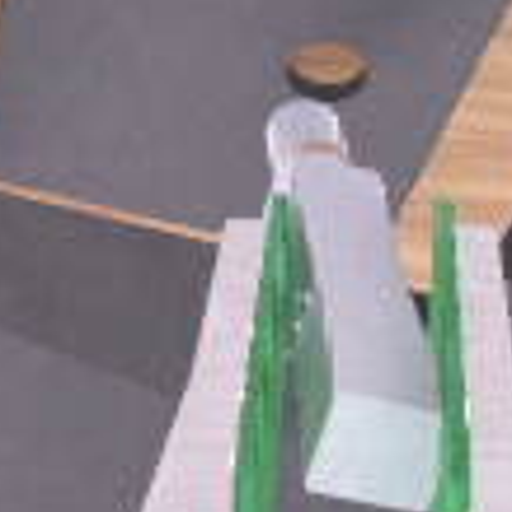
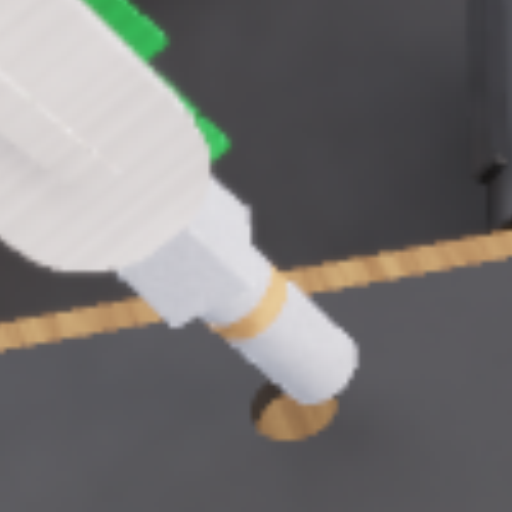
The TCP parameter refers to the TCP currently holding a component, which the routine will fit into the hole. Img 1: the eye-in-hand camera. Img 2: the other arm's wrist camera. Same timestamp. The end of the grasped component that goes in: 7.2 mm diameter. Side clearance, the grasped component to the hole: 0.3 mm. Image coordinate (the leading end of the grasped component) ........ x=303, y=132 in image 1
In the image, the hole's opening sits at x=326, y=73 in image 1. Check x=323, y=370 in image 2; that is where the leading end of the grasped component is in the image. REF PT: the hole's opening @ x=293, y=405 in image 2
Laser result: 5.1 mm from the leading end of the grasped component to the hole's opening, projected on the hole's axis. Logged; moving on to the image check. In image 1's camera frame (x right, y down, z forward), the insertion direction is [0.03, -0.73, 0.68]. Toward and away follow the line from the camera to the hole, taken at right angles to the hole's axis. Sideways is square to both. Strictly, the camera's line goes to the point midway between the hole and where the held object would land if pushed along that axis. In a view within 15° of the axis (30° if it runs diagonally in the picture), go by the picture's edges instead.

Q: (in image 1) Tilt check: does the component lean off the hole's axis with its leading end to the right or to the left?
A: left
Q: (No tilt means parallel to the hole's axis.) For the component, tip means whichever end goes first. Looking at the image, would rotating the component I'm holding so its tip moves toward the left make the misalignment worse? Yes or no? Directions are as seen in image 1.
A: Yes
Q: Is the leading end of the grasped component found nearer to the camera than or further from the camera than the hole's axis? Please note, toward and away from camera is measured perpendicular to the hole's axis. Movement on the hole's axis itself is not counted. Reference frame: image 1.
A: further
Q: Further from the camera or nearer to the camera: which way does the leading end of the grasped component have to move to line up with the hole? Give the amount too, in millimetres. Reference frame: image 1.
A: nearer, 3 mm
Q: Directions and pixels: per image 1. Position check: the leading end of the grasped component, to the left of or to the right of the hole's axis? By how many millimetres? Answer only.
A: left, 2 mm
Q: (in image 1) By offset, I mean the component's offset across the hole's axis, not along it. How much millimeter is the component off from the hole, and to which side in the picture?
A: 2 mm to the left
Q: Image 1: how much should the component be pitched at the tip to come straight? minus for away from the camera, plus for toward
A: +22°
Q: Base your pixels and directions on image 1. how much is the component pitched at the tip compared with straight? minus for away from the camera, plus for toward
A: -22°
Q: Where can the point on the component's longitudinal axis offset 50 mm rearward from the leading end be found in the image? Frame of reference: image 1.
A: x=368, y=395
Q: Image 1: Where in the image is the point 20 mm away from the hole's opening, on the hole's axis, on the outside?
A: x=318, y=222
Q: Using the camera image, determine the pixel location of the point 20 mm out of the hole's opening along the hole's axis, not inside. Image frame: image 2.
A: x=240, y=254
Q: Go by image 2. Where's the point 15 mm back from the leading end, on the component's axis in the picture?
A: x=217, y=274
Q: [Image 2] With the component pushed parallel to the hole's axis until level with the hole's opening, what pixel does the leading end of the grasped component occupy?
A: x=335, y=406
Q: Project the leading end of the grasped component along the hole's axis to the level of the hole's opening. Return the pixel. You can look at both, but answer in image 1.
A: x=305, y=97
